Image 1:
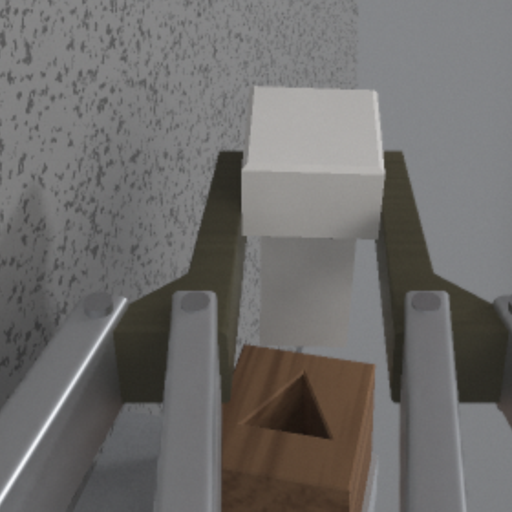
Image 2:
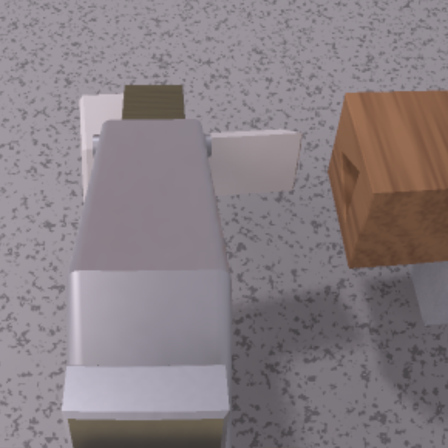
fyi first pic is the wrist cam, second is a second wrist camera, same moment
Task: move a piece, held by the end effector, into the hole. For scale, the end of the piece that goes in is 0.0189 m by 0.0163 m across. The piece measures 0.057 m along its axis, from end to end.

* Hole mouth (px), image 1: (292, 410)
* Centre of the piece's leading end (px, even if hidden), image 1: (303, 328)
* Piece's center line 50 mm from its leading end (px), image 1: (312, 154)
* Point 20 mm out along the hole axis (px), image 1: (291, 341)
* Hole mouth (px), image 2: (347, 180)
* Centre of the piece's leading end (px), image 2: (293, 150)
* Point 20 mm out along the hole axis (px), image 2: (273, 183)
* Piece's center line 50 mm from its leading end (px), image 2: (109, 160)
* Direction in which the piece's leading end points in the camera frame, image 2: [0.99, -0.03, 0.12]
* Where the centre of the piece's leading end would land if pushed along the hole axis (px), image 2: (339, 149)
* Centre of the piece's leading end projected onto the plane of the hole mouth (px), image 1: (303, 371)

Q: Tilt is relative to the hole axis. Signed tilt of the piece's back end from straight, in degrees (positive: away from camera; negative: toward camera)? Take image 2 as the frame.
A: -7°

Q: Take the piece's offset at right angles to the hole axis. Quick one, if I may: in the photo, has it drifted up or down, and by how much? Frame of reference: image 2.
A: Up, 9 mm

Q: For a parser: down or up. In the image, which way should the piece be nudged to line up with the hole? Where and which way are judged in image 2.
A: down

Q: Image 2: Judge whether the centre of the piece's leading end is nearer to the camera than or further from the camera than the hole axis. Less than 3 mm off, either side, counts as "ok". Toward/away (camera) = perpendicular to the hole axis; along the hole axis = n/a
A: Further

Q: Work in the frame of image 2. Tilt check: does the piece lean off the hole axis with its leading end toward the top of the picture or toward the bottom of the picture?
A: Up

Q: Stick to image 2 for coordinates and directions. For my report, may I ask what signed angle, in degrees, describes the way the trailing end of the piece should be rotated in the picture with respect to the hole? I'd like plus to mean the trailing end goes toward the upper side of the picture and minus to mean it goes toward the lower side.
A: +2°

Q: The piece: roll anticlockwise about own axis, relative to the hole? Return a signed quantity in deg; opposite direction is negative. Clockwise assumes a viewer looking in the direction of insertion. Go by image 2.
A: 12

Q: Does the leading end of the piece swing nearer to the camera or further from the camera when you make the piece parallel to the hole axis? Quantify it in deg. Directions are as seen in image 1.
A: Nearer, 7°

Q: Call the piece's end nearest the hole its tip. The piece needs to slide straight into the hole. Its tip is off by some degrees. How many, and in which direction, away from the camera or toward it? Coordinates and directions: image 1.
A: 7 degrees, away from the camera.

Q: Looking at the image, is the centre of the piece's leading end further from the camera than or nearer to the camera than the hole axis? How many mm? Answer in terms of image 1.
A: Further, 11 mm

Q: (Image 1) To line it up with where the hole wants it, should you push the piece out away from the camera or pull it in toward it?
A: Pull in
